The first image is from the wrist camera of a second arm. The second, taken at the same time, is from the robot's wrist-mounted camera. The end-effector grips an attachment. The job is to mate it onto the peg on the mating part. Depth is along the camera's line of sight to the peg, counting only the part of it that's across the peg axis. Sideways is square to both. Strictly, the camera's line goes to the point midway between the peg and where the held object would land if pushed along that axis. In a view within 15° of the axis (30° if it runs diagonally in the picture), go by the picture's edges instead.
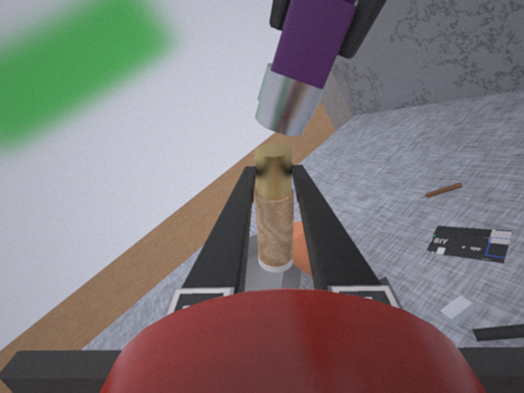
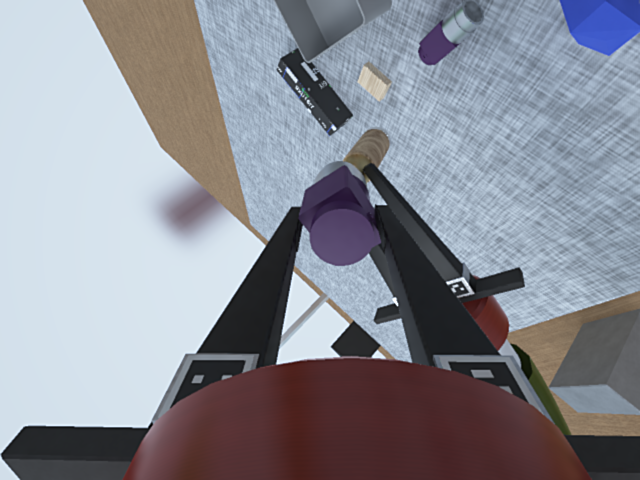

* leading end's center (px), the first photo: (279, 124)
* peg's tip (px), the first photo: (273, 149)
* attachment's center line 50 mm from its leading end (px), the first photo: (313, 28)
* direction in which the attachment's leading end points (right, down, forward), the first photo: [-0.29, 0.78, 0.56]
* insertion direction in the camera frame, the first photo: [0.04, 0.87, 0.50]
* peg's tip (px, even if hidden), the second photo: (346, 185)
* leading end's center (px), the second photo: (339, 184)
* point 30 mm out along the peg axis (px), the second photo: (331, 207)
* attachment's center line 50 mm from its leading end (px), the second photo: (340, 217)
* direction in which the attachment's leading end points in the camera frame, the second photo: [0.04, -0.47, 0.88]
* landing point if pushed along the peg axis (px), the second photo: (345, 175)
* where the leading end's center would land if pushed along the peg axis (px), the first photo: (279, 146)
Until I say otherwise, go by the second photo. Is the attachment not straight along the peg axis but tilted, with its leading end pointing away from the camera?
yes
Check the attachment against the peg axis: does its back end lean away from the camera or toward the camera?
toward
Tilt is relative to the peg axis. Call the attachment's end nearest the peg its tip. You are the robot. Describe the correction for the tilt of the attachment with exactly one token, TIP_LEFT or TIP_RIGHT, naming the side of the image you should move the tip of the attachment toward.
TIP_RIGHT
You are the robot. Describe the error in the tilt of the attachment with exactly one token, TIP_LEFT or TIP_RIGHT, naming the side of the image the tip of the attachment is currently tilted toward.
TIP_LEFT
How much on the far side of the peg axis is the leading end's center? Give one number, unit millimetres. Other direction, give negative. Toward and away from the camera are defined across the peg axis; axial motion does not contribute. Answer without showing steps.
-5.7
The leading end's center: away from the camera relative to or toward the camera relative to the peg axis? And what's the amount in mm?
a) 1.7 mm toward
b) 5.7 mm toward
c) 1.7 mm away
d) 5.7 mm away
b
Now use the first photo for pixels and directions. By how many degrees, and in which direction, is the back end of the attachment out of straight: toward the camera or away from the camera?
5°, toward the camera
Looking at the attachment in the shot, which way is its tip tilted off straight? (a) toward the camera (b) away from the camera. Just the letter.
b
